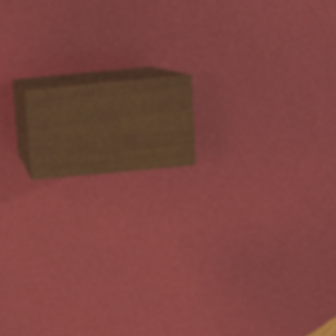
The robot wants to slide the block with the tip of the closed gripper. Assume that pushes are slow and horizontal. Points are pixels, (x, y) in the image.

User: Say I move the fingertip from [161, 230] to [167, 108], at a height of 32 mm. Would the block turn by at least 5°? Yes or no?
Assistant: Yes
